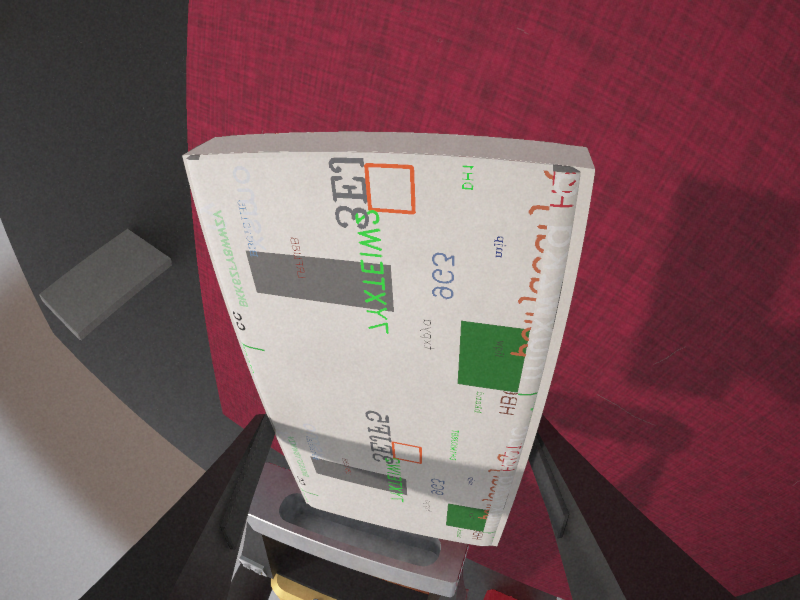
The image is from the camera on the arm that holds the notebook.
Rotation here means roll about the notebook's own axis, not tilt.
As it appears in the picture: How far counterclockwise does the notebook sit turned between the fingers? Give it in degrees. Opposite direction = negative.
-17
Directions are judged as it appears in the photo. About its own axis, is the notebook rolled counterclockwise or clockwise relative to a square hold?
clockwise
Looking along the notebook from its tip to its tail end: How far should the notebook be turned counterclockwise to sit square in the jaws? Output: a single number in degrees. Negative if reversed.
-17
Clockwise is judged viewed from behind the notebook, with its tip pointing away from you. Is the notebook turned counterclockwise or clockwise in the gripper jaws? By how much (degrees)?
17 degrees clockwise
